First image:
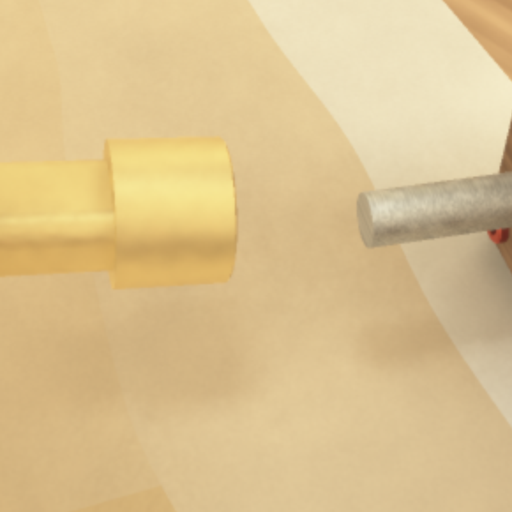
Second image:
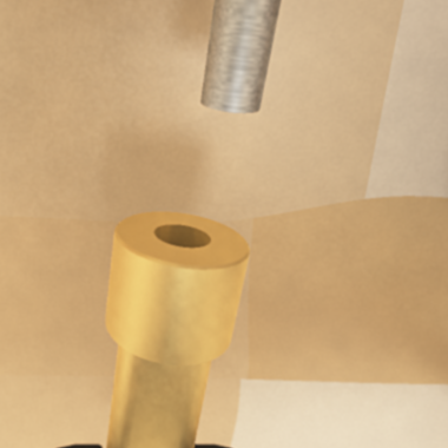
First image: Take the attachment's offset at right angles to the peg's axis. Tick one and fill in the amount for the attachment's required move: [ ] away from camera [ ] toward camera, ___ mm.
Toward camera, 1 mm
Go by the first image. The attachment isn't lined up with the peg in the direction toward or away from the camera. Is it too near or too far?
Too far
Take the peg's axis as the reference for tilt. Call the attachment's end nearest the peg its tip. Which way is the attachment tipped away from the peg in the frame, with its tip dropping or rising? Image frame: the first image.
dropping
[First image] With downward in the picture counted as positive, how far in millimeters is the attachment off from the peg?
-4 mm
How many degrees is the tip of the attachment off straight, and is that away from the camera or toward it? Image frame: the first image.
3°, away from the camera
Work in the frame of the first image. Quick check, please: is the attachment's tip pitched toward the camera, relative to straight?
No
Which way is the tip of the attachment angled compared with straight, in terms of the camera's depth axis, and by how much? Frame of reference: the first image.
Away from the camera, 3°
